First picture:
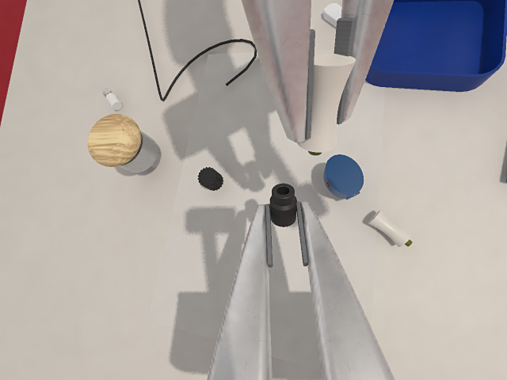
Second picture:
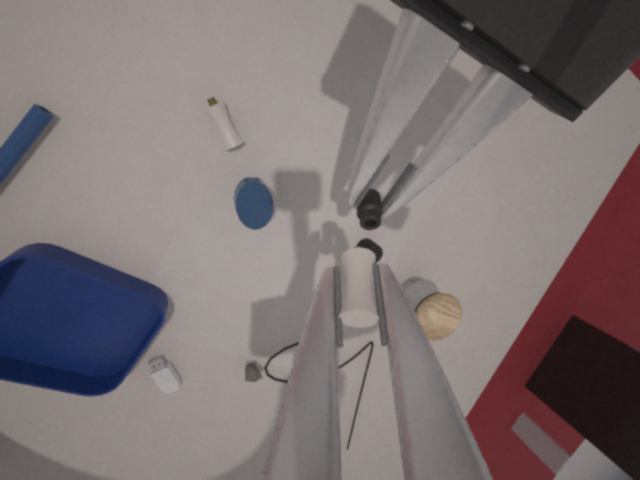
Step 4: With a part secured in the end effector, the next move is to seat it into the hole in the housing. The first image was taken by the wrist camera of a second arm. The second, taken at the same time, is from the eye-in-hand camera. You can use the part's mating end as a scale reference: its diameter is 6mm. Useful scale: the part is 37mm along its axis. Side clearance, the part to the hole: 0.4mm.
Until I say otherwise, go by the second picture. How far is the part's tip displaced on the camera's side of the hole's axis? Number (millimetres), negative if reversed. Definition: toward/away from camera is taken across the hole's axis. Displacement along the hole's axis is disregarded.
13.2
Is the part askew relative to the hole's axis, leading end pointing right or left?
Right
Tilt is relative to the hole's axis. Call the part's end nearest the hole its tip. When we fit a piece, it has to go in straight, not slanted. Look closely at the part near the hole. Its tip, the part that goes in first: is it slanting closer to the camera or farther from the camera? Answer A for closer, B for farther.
B
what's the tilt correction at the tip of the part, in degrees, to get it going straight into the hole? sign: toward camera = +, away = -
+2°
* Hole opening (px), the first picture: (283, 190)
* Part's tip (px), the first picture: (314, 152)
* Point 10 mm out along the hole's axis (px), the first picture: (282, 176)
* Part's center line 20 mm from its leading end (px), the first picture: (321, 107)
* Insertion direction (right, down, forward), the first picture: [0.09, 0.74, 0.67]
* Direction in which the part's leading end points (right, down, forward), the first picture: [0.05, 0.74, 0.67]
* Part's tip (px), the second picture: (358, 249)
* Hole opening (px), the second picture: (370, 223)
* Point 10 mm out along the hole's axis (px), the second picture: (371, 237)
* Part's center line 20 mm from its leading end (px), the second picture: (358, 284)
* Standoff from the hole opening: 27.9 mm
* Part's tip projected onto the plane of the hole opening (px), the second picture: (356, 209)
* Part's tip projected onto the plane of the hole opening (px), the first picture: (310, 197)
